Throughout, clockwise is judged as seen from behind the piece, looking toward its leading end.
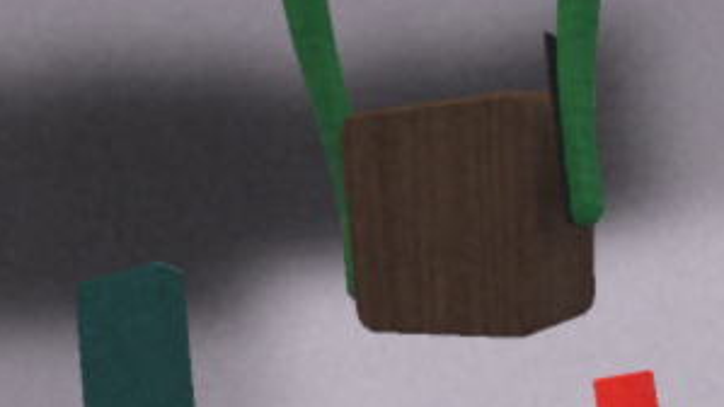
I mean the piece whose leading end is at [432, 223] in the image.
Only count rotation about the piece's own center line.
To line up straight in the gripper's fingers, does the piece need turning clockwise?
yes
